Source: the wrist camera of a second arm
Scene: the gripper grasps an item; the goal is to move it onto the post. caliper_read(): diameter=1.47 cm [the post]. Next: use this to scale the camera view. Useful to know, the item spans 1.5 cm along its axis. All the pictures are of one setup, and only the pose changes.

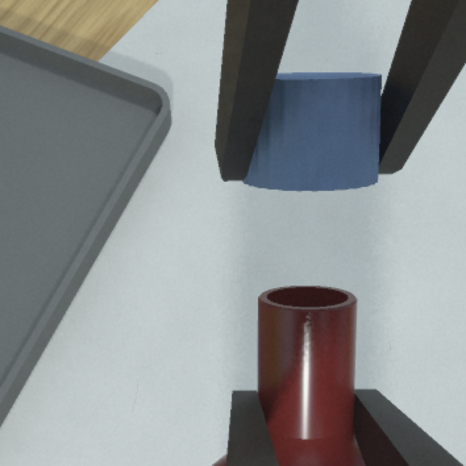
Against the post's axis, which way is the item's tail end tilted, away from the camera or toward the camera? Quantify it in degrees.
0°

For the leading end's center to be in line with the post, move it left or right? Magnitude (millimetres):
0 mm

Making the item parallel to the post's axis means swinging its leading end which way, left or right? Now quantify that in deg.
0°

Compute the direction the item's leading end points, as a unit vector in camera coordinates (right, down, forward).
[0.02, 0.96, 0.28]

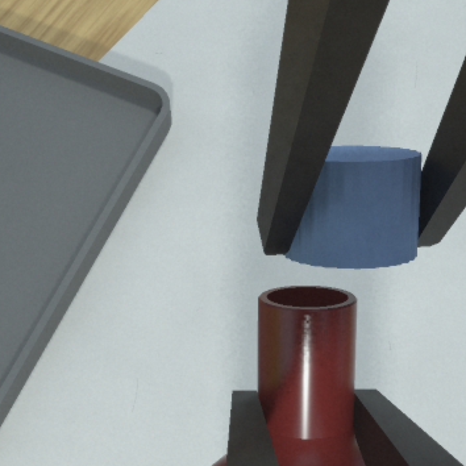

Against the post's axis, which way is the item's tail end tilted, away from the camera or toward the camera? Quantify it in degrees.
0°

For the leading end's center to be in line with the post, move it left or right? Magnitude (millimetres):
Left, 6 mm

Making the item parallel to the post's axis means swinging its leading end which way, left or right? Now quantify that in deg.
0°

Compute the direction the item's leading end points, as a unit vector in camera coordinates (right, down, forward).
[0.02, 0.96, 0.28]

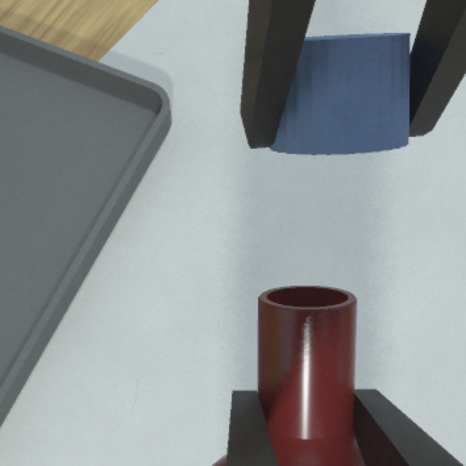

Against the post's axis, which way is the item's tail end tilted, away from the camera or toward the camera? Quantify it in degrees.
Toward, 1°

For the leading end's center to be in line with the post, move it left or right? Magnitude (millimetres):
Left, 4 mm

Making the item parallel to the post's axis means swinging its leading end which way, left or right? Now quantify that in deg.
Left, 2°

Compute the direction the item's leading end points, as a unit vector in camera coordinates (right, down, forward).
[0.05, 0.96, 0.29]

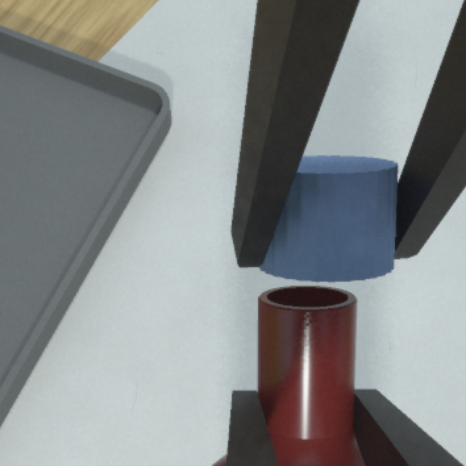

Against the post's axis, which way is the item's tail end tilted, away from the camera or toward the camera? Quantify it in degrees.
0°

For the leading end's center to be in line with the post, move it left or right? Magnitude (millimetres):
Left, 3 mm

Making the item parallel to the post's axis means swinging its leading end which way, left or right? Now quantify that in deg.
0°

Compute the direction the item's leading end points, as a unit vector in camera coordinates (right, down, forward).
[0.02, 0.96, 0.28]

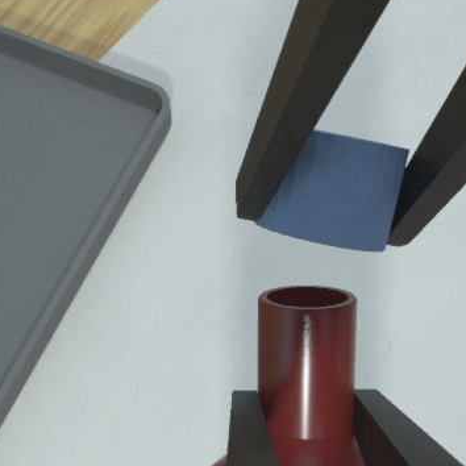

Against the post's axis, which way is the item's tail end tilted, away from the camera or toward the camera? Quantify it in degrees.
Away, 5°

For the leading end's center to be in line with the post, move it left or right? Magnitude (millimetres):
Left, 2 mm

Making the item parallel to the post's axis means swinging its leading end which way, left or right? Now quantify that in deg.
Right, 12°

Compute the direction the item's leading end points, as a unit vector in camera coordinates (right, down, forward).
[-0.19, 0.95, 0.23]

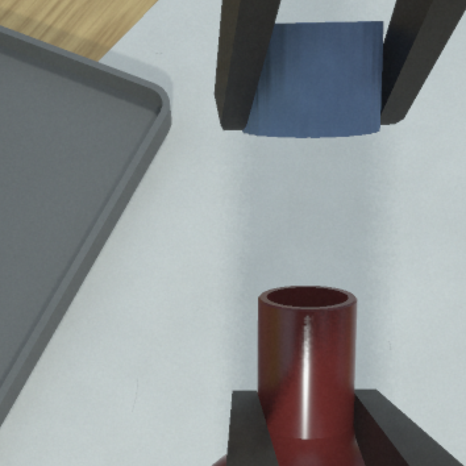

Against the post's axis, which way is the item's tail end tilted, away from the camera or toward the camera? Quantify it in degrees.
0°

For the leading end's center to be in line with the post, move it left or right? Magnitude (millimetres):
0 mm

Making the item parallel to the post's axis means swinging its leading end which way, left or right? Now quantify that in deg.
0°

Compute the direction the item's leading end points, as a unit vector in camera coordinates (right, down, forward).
[0.02, 0.96, 0.28]

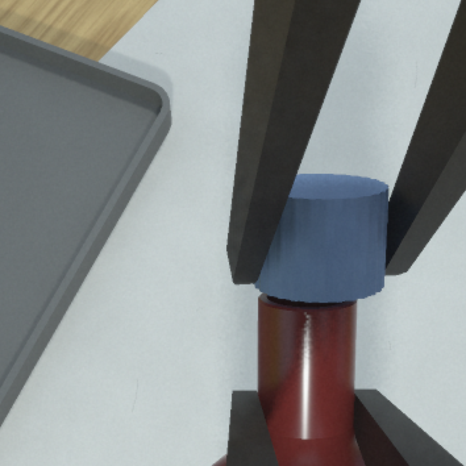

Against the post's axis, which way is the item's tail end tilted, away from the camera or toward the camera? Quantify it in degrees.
Toward, 2°

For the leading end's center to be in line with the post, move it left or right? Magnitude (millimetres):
Left, 2 mm

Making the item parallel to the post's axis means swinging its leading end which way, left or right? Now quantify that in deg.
0°

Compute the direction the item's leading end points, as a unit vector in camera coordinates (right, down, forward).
[0.02, 0.95, 0.33]

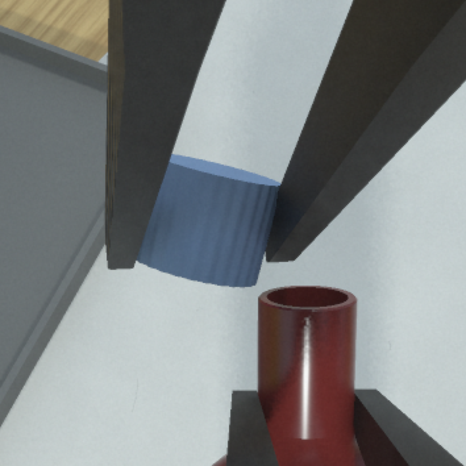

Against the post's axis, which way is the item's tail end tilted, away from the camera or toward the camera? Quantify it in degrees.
Away, 3°

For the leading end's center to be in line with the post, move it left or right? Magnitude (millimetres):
Right, 17 mm

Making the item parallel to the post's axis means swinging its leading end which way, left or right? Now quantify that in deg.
Right, 14°

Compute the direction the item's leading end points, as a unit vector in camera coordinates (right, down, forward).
[-0.23, 0.94, 0.25]
